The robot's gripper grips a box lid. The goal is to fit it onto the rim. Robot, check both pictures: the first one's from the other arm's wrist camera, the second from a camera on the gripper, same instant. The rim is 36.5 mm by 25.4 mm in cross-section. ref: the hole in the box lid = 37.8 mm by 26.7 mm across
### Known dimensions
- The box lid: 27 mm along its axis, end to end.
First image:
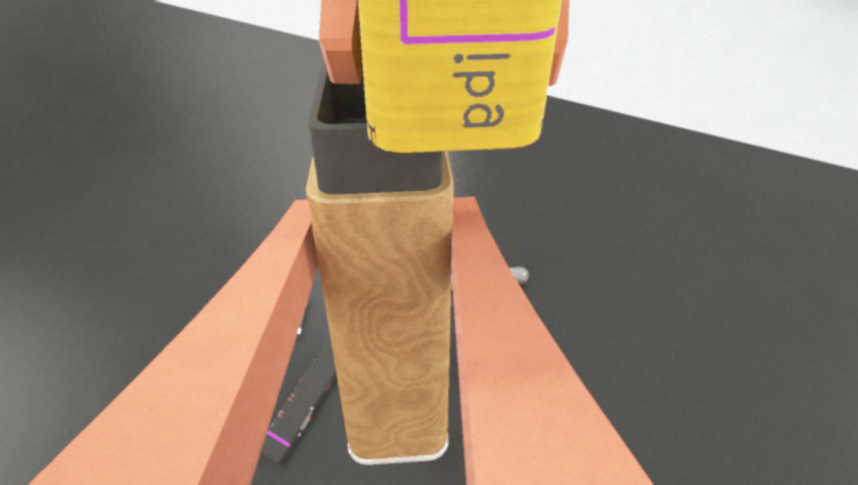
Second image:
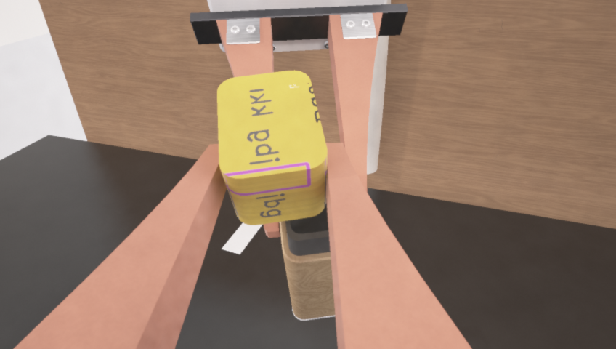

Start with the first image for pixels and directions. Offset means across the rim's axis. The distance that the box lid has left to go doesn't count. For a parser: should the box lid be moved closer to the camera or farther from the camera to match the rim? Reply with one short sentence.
It should be moved farther from the camera.
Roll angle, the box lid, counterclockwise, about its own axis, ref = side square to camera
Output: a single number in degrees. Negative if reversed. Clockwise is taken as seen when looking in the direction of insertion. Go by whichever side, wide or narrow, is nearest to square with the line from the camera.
7.4
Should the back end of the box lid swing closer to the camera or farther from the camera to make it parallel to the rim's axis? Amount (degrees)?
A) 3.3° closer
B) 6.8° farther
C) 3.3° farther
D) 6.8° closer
C
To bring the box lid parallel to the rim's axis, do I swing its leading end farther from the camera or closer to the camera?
Closer
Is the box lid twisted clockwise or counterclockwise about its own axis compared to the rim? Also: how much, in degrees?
Counterclockwise, 1.2°
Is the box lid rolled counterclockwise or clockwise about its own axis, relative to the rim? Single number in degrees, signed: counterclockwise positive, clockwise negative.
1.2
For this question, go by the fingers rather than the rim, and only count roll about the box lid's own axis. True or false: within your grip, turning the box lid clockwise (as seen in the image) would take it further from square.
False
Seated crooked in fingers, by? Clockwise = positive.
-8.5°
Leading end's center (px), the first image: [445, 96]
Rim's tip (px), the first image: [376, 90]
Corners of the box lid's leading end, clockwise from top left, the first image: [367, 57], [500, 53], [548, 147], [368, 155]
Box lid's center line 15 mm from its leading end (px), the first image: [447, 18]
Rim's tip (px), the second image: [318, 189]
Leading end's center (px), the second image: [276, 170]
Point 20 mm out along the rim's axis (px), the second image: [318, 156]
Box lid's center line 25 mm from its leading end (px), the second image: [269, 122]
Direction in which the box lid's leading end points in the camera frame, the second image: [0.03, 0.58, 0.81]
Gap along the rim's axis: 2 mm
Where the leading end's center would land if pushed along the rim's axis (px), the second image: [276, 173]
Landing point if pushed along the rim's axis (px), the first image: [445, 104]
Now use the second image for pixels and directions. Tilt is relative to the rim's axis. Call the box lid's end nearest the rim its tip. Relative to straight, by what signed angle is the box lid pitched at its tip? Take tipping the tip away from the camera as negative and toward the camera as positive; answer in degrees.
+3.3°
